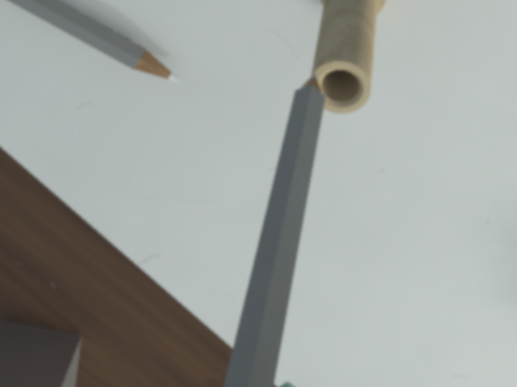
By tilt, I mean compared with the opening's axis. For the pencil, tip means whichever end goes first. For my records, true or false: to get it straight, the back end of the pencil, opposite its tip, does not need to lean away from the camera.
False
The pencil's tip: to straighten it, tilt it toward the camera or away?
Toward, by 4°.
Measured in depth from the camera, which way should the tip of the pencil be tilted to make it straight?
Toward the camera
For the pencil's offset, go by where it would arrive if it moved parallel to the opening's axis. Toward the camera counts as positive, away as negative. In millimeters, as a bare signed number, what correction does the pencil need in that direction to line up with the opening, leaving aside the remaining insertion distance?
-2.2
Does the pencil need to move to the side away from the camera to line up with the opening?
Yes
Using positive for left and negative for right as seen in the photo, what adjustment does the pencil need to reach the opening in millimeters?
-5.7 mm
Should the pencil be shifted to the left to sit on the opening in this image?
No
